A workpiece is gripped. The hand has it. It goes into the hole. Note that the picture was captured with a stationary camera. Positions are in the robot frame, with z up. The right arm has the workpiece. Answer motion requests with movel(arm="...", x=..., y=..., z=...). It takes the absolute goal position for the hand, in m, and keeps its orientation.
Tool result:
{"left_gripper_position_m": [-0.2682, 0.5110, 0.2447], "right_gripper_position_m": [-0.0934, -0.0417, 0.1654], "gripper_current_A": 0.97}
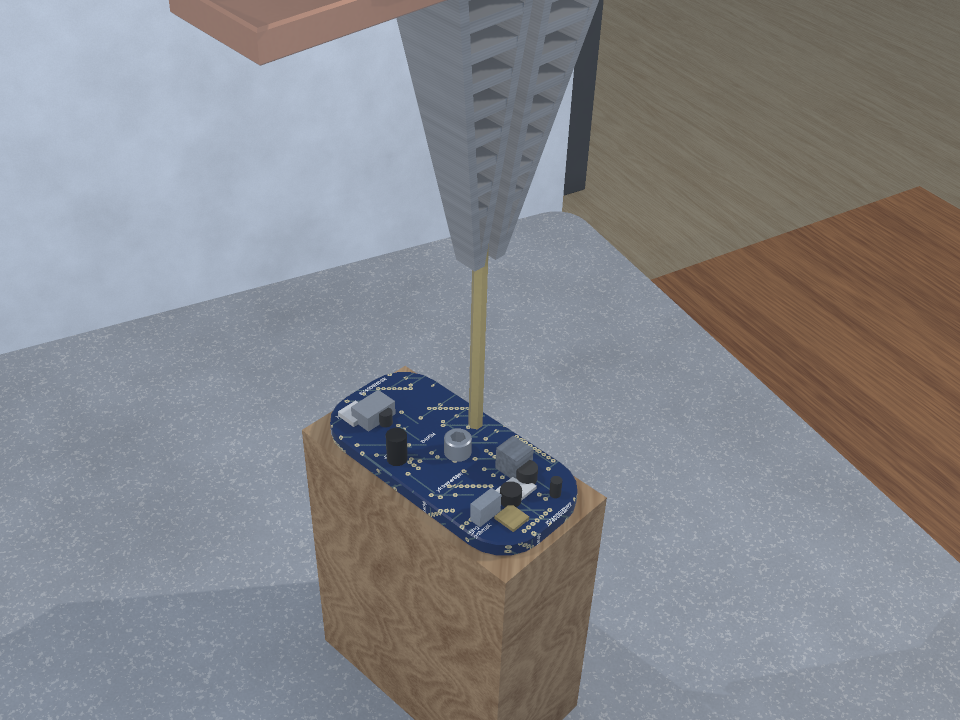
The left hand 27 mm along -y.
movel(arm="left", x=-0.2682, y=0.4840, z=0.2447)
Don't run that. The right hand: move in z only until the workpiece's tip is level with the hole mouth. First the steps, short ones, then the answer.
Now at [-0.0934, -0.0417, 0.1654]
Move by [0.0000, 0.0000, -0.0026]
x: -0.0934 + 0.0000 = -0.0934
y: -0.0417 + 0.0000 = -0.0417
z: 0.1654 - 0.0026 = 0.1628
Final answer: movel(arm="right", x=-0.0934, y=-0.0417, z=0.1628)
